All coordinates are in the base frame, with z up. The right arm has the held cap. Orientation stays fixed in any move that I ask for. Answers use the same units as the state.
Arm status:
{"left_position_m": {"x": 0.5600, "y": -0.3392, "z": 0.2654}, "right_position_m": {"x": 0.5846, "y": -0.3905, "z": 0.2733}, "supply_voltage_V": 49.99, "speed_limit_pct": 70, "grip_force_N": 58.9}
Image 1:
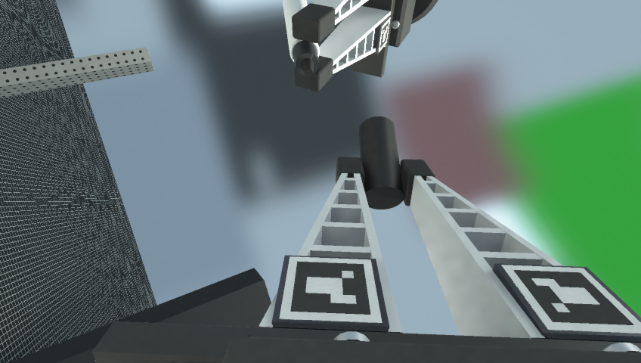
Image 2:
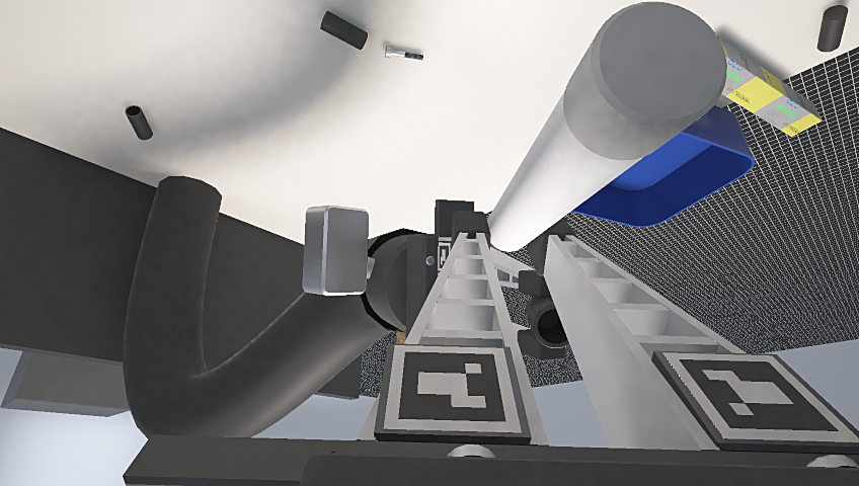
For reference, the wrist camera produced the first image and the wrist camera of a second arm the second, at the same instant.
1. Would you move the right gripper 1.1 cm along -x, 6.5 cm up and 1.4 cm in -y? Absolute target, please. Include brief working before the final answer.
Now at {"x": 0.5846, "y": -0.3905, "z": 0.2733}
Move by {"x": -0.0110, "y": -0.0140, "z": 0.0650}
x: 0.5846 - 0.0110 = 0.5736
y: -0.3905 - 0.0140 = -0.4045
z: 0.2733 + 0.0650 = 0.3383
Answer: {"x": 0.5736, "y": -0.4045, "z": 0.3383}

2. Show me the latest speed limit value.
70%
